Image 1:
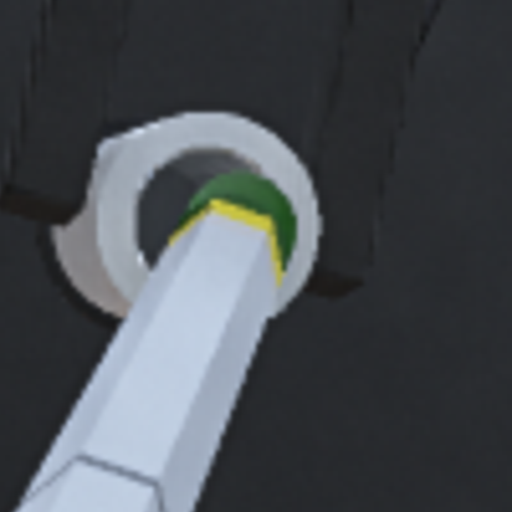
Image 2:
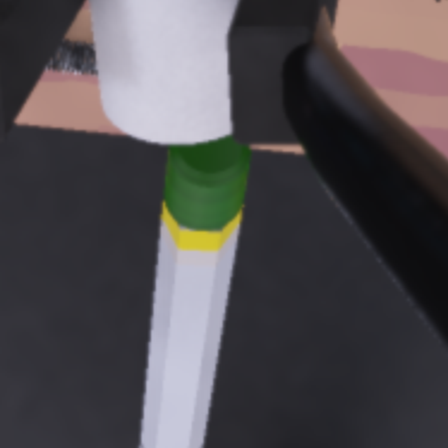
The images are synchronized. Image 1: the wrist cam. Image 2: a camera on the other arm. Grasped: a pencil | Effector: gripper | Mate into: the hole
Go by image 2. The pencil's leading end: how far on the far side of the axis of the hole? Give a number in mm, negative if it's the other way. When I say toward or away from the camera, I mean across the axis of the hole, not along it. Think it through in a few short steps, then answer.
Leading end at [210, 145], hole at [190, 87]
Gap along the axis ≈ 7.1 mm
Pushed straight in, it lands at [206, 90]
Its miss has a component of 4.7 px to the near side
Scale that way ≈ 5.96 px/mm
Offset = 4.7 / 5.96 = 0.8 mm
=> -0.8
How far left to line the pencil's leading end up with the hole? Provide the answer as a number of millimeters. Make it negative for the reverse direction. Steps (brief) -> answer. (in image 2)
Leading end at [210, 145], hole at [190, 87]
Gap along the axis ≈ 7.1 mm
Pushed straight in, it lands at [206, 90]
Its miss has a component of 15.5 px right
Scale that way ≈ 10.01 px/mm
Offset = 15.5 / 10.01 = 1.5 mm
=> +1.5
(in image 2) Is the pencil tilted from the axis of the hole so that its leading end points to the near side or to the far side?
Near side
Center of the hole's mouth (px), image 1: [208, 224]
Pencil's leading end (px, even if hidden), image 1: [243, 224]
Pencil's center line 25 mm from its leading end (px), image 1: [205, 304]
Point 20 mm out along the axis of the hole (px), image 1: [244, 223]
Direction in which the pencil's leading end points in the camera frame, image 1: [0.00, -0.33, 0.94]
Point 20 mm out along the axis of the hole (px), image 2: [203, 237]
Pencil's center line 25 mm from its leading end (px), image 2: [194, 267]
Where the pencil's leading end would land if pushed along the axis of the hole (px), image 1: [230, 224]
